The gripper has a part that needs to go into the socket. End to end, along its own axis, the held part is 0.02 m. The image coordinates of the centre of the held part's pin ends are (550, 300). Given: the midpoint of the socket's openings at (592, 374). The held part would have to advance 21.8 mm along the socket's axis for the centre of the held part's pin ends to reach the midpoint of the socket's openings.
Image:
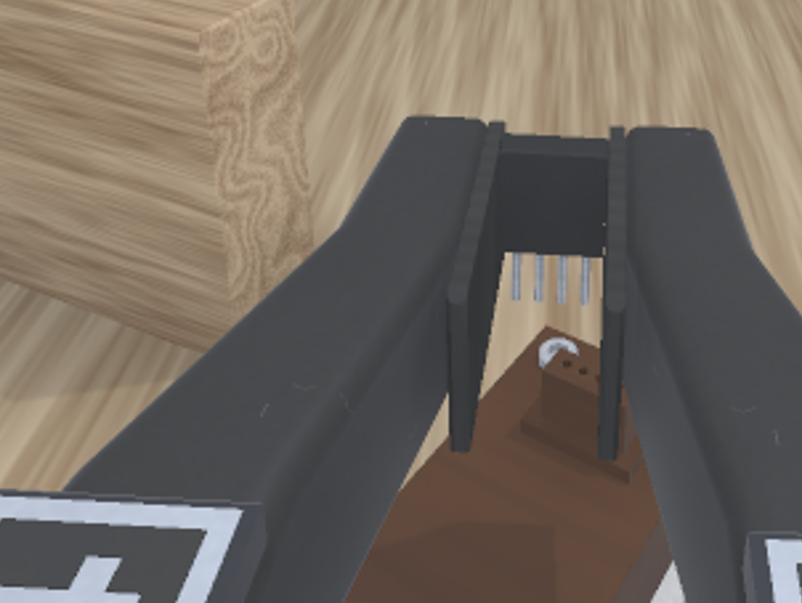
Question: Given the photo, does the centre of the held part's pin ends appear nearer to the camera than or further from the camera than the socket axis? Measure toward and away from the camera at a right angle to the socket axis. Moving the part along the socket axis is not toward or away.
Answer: Nearer

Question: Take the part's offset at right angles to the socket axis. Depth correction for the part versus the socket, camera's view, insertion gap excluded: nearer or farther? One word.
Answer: farther

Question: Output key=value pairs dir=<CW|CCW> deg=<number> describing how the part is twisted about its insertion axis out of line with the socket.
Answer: dir=CCW deg=27

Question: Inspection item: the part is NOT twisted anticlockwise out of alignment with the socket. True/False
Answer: False
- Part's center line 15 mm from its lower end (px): (553, 187)
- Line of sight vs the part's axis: 49°
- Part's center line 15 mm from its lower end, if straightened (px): (552, 186)
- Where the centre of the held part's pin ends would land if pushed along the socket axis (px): (546, 446)
